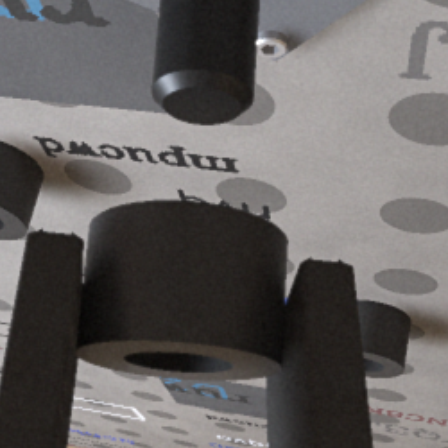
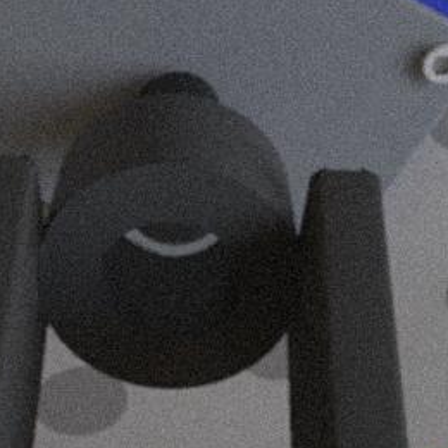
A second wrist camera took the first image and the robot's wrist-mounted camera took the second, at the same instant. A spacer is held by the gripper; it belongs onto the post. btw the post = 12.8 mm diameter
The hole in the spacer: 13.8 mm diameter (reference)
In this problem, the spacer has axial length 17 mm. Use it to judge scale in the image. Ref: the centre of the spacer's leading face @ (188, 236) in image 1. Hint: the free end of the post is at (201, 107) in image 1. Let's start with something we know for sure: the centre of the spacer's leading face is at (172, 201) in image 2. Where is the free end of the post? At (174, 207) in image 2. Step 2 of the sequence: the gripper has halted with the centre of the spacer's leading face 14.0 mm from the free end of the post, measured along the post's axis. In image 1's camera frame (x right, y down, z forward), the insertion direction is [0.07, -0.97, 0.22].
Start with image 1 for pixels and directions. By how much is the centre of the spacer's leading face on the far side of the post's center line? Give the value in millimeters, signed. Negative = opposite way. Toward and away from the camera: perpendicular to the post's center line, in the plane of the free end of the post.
8.3

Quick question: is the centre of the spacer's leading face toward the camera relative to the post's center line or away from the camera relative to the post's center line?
away
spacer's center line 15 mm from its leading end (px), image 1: (179, 349)
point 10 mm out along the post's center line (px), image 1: (195, 182)
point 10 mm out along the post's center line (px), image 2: (173, 248)
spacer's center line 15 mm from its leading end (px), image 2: (169, 274)
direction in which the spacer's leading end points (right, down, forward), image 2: [0.01, -0.52, 0.85]
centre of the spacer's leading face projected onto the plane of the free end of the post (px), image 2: (175, 147)
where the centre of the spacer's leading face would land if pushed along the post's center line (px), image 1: (196, 136)

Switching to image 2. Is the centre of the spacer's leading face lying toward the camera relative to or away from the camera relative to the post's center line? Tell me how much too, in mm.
toward, 8.3 mm

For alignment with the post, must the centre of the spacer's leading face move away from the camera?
yes
